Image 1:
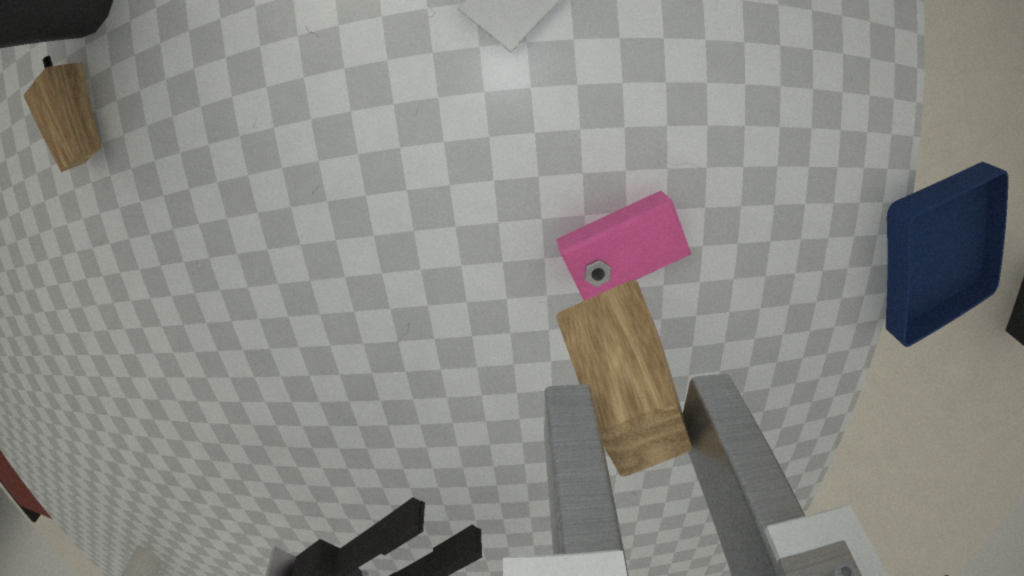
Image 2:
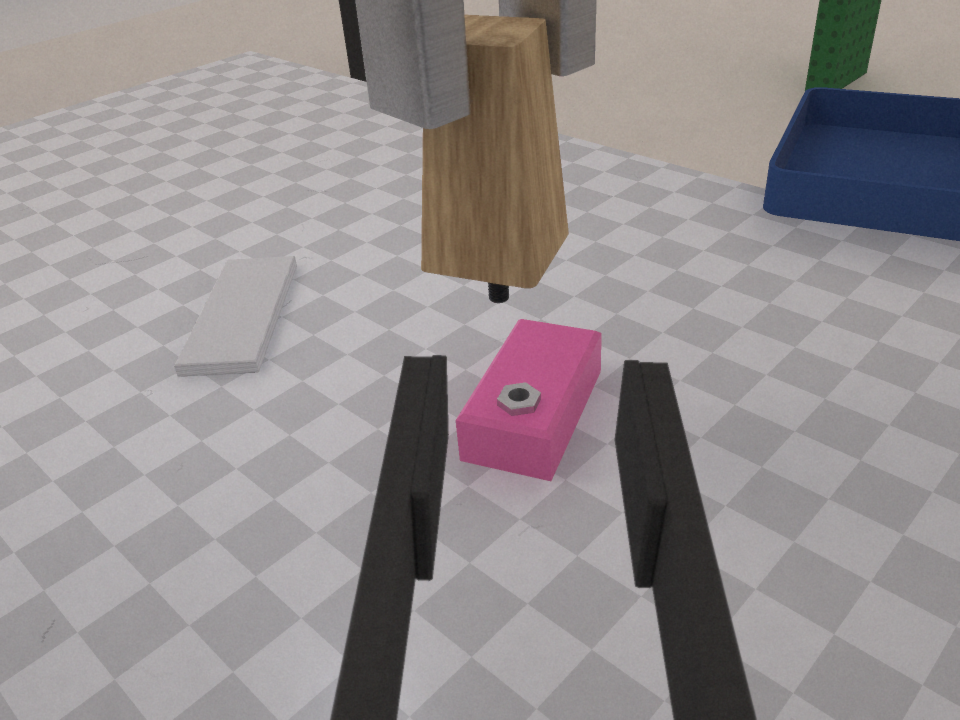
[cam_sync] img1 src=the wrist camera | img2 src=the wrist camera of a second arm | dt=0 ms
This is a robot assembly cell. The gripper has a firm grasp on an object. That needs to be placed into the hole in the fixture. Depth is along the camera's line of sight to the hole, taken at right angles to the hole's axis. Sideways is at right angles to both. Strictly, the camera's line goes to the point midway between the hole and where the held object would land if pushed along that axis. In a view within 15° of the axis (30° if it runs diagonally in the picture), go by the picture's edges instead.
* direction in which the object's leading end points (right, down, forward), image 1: [0.00, -0.46, 0.89]
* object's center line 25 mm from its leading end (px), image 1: [615, 343]
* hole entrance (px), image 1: [598, 274]
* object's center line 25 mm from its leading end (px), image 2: [495, 220]
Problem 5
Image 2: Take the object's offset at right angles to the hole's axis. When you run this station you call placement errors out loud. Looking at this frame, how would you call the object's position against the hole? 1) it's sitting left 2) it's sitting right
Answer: 1
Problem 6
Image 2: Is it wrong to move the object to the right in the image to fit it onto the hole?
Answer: No
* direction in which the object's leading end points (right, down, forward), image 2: [0.06, 0.80, 0.60]
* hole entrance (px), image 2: [518, 394]
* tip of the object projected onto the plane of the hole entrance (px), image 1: [589, 271]
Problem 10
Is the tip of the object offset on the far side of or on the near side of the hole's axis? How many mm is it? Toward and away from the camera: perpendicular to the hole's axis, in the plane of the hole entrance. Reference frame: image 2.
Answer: 2 mm to the near side
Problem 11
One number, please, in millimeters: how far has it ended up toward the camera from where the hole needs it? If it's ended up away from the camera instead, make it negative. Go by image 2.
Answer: +2 mm
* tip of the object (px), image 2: [499, 298]
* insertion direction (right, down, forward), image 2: [0.07, 0.81, 0.59]
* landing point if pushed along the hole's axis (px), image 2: [505, 398]
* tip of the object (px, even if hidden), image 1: [603, 309]
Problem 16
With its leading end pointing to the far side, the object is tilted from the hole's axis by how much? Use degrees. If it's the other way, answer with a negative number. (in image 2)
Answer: 1
